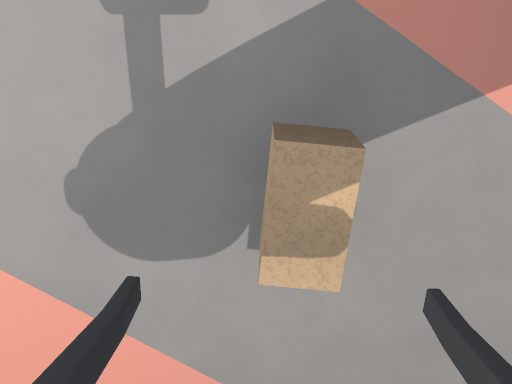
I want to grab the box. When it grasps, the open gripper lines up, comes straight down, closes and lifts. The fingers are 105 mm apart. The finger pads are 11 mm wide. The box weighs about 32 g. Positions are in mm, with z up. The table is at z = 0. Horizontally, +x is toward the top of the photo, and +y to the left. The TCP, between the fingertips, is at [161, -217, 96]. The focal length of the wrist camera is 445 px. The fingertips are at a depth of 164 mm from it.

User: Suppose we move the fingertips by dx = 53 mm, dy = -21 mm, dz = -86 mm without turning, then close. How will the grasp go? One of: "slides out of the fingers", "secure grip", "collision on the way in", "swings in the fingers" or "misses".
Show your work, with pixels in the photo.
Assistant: Open fingertips: [216, 107] and [423, 115]
Their height above the table: 10 mm
Way in: clear.
Between the pads: nothing. They close 3 mm to the side of it.
Answer: misses

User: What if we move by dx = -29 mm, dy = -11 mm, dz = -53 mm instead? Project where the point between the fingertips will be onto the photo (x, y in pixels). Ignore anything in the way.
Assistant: [298, 286]

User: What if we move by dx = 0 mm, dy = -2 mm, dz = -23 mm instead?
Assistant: [284, 263]

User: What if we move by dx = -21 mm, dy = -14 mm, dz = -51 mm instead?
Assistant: [307, 273]

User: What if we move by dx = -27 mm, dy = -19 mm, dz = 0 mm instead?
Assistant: [330, 353]
